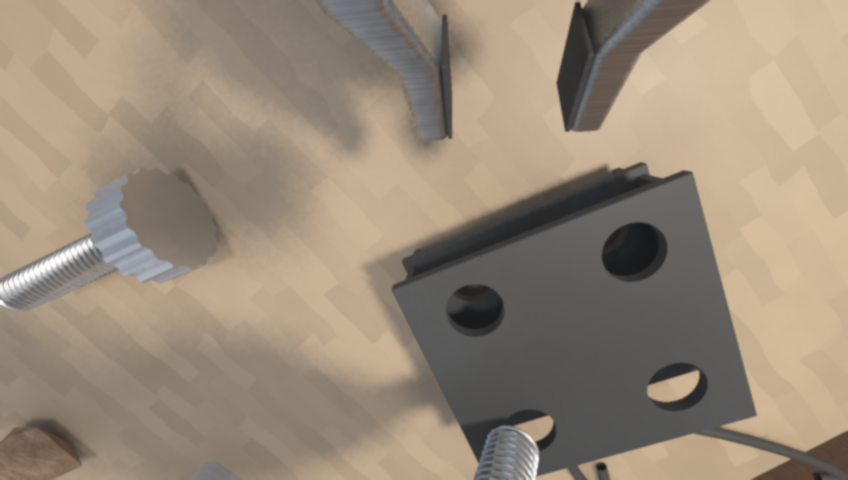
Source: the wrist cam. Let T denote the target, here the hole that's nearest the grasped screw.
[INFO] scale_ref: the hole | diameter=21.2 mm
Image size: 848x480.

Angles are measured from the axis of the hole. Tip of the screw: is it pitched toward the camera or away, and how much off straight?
Away, 8°
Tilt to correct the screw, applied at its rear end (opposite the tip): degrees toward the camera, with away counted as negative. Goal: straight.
-8°
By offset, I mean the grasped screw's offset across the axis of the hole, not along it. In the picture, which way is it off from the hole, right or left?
left
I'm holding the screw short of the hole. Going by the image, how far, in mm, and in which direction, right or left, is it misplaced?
7.5 mm, left
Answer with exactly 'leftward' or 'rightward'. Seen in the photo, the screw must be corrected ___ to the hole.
rightward
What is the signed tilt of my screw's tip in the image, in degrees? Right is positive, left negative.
17°
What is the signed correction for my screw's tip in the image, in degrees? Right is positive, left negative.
-17°
